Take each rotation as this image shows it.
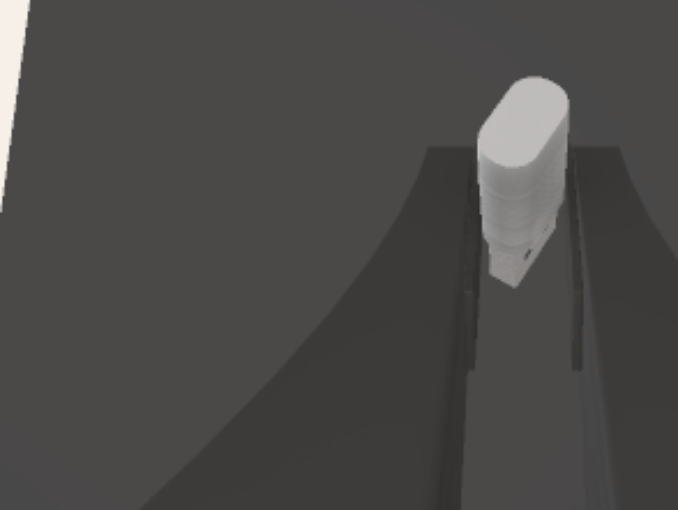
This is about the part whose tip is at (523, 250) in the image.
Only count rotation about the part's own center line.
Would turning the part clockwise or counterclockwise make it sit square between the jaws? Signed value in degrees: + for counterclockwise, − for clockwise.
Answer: +31
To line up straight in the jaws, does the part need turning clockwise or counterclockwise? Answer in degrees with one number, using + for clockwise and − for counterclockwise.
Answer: -31
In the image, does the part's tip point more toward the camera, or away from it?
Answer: away
